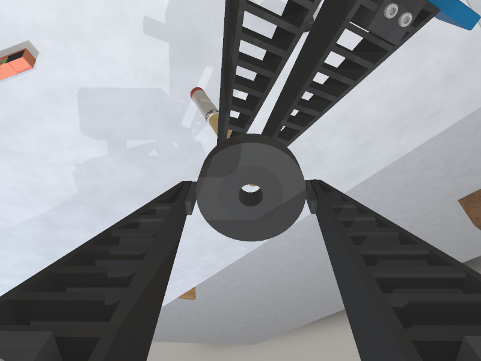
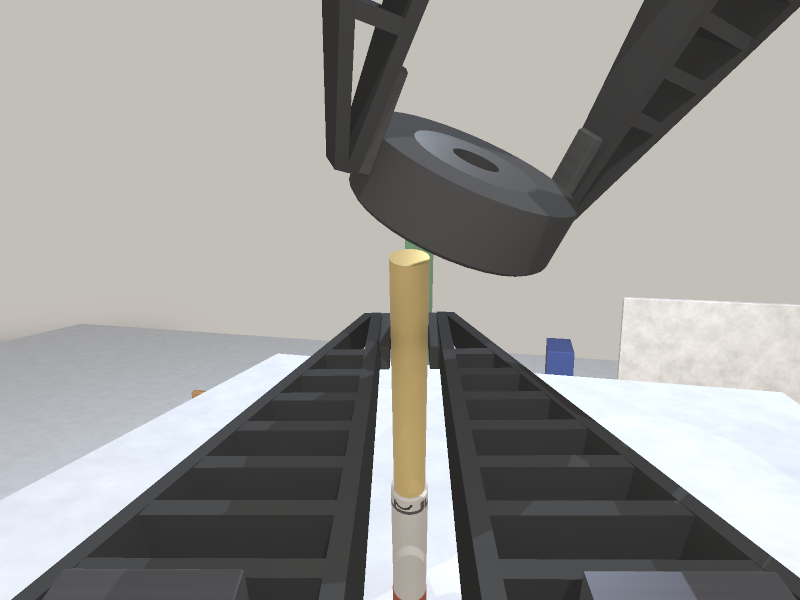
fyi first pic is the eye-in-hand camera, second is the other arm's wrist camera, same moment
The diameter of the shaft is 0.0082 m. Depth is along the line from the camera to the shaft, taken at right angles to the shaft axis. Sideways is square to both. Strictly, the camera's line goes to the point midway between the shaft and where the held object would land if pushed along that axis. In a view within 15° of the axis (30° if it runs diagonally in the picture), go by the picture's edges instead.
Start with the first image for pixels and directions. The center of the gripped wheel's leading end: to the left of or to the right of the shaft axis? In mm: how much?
2.6 mm left
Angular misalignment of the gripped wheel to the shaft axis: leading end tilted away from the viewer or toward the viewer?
Away
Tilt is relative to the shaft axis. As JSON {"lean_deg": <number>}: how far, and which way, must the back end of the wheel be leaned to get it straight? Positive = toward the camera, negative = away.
{"lean_deg": -18}
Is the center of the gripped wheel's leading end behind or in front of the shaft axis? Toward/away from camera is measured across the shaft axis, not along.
In front
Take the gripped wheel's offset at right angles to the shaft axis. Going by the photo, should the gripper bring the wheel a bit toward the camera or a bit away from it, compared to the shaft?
A bit away from the camera, 7.4 mm.
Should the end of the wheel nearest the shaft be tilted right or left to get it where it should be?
left
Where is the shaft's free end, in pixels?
[255, 178]
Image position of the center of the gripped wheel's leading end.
[250, 182]
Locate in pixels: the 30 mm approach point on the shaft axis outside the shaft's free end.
[285, 221]
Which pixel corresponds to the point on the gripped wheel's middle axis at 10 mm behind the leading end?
[250, 193]
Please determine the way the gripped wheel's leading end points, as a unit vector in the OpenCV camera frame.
[0.04, -0.42, 0.91]
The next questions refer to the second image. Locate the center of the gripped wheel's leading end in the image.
[448, 218]
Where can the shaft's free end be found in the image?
[409, 257]
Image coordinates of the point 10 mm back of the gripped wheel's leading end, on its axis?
[471, 169]
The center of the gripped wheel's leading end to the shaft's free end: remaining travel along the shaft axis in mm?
9.2 mm
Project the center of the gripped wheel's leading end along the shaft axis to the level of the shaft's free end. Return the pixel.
[446, 262]
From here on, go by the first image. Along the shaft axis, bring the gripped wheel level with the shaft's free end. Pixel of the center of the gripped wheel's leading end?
[242, 170]
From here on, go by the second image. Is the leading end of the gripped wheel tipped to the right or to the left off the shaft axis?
Left
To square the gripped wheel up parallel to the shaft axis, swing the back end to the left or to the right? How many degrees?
22 degrees left
